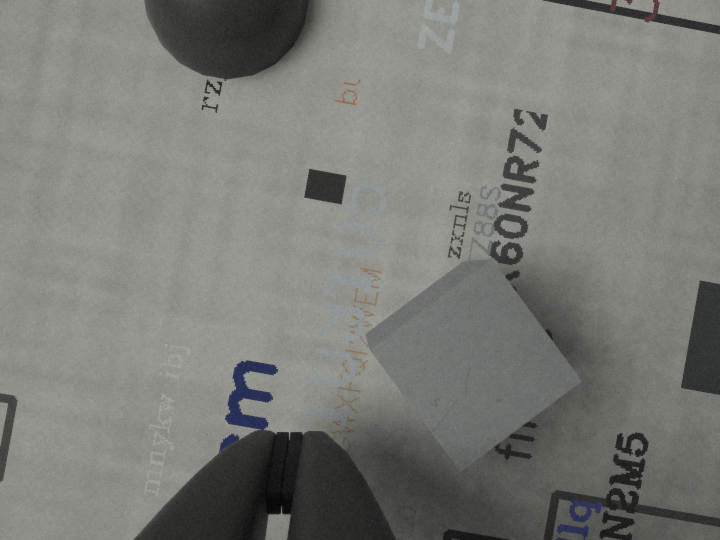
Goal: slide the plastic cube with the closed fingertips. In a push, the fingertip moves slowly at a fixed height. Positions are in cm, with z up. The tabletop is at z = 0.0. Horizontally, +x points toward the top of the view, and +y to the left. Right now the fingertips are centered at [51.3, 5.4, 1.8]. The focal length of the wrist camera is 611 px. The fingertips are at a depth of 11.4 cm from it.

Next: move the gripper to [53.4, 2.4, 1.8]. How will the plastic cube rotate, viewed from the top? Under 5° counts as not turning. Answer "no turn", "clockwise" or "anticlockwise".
clockwise
